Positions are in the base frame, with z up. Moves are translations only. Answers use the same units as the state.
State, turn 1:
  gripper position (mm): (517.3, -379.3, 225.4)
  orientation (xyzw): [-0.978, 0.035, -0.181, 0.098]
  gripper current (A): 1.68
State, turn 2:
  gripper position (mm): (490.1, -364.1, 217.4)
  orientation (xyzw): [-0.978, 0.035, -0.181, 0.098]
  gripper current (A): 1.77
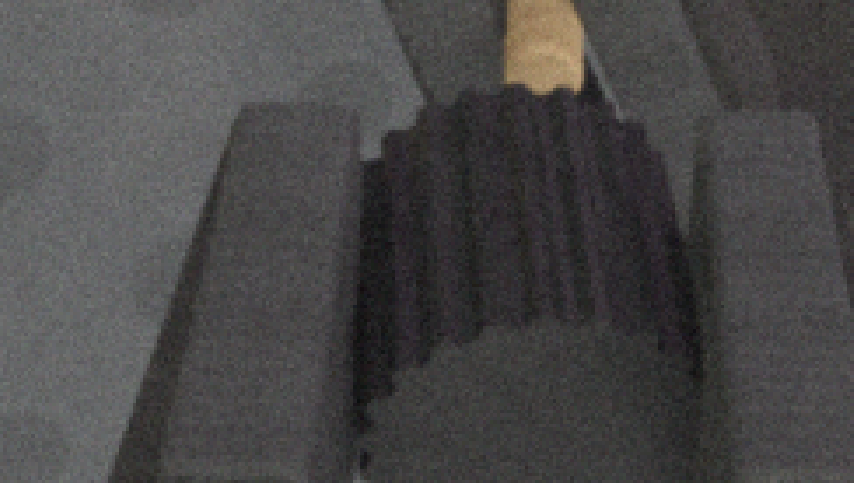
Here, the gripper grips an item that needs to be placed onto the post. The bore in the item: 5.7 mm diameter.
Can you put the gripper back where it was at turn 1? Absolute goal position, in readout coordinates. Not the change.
(517.3, -379.3, 225.4)
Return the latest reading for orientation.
[-0.978, 0.035, -0.181, 0.098]
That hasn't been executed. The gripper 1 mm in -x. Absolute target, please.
(489.1, -364.1, 217.4)
